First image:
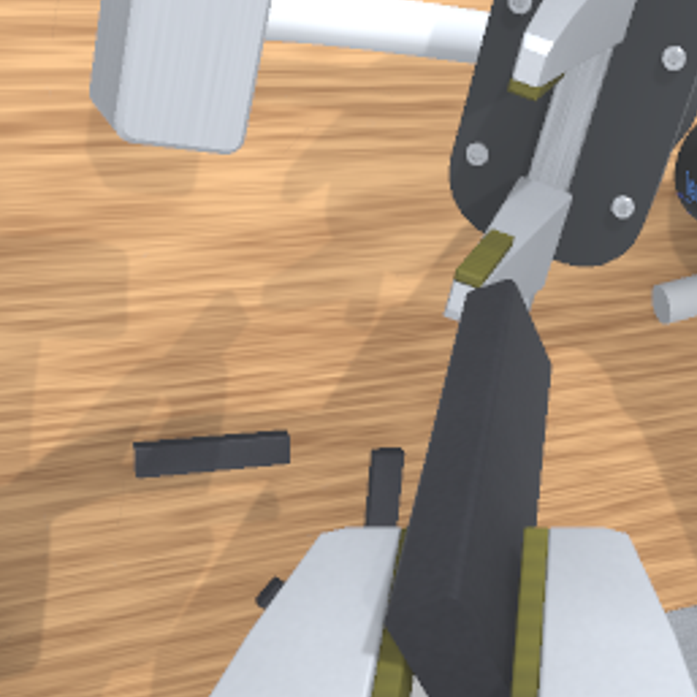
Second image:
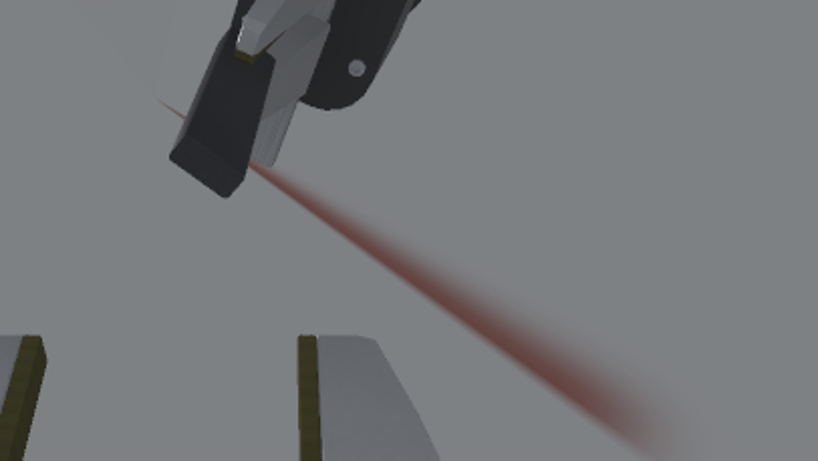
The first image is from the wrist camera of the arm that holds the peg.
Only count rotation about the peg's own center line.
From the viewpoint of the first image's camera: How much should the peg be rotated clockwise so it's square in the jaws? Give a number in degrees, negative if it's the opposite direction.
19
